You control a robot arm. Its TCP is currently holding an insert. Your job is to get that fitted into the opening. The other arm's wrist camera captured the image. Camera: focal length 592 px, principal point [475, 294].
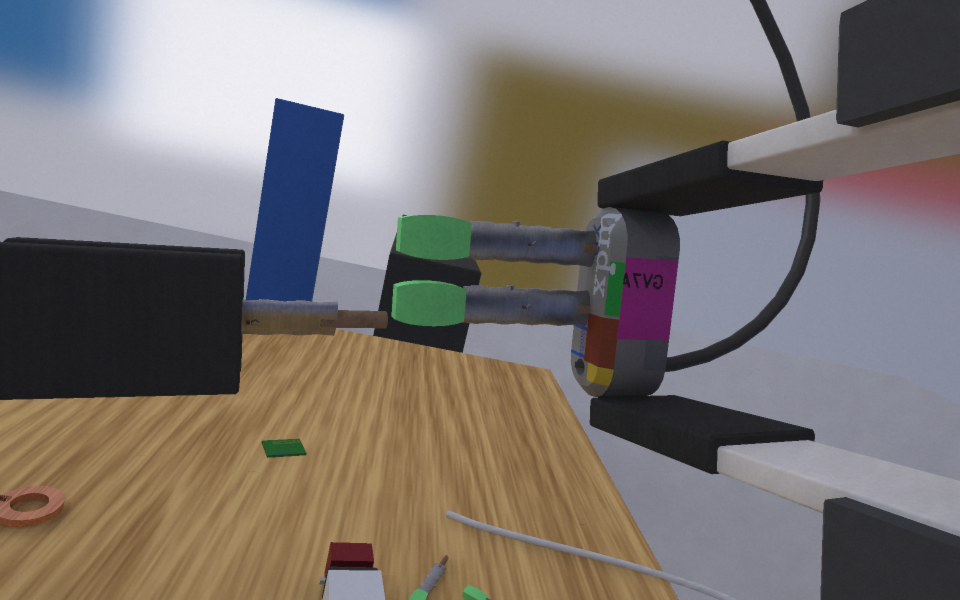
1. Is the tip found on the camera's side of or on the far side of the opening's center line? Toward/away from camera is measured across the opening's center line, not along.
camera's side

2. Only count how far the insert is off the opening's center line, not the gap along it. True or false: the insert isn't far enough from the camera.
True

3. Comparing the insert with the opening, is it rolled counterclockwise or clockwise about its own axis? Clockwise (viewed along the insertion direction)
clockwise

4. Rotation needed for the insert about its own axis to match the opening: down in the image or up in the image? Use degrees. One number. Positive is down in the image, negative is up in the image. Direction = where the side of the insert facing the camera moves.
-29

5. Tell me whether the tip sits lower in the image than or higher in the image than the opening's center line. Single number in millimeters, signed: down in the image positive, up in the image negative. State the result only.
-10

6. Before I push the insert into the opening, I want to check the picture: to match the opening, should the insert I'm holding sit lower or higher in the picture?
lower

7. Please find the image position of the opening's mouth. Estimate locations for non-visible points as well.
[580, 367]

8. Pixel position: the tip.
[386, 319]

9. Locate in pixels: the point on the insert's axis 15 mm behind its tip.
[310, 318]

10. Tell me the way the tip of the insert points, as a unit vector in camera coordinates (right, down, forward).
[0.94, 0.03, 0.35]

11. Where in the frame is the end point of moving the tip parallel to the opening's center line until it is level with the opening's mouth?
[584, 324]

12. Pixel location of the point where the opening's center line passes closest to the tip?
[383, 367]
